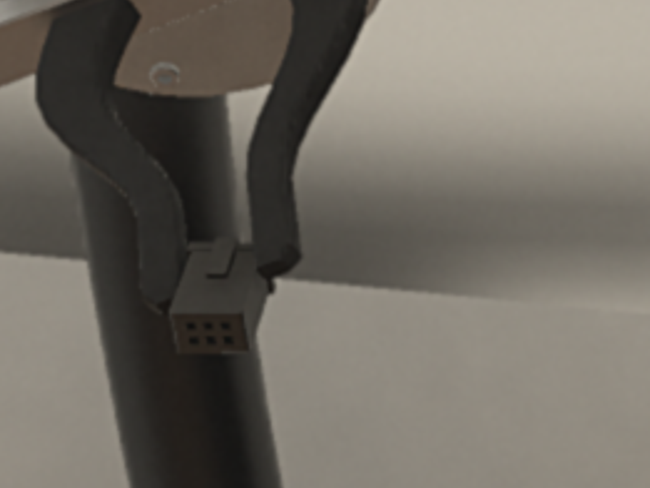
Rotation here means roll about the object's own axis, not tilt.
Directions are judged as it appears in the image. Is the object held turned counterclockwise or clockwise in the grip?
Clockwise
